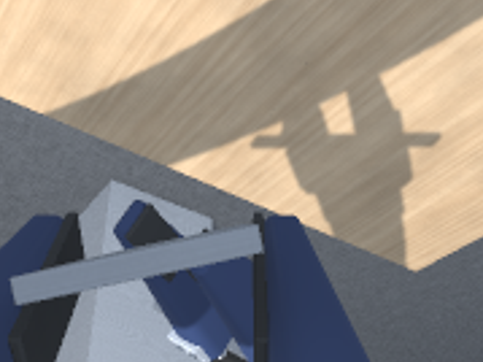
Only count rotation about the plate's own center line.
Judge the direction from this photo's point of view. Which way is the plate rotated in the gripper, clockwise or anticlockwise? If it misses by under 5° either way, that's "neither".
Anticlockwise

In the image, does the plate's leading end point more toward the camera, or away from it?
Away

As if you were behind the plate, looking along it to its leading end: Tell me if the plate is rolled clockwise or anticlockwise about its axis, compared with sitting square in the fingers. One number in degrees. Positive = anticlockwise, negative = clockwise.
+12

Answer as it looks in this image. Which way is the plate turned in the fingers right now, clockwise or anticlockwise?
Anticlockwise

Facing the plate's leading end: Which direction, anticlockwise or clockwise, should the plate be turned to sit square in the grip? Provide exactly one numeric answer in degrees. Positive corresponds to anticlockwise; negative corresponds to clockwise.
+12
